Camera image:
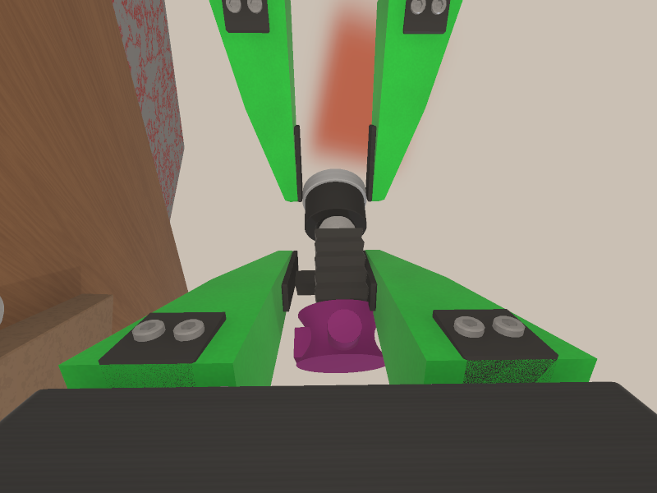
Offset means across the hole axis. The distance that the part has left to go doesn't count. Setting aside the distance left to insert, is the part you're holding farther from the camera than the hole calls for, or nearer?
Nearer

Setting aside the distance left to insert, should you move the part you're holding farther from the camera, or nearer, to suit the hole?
Farther

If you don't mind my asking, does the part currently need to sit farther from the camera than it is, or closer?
farther
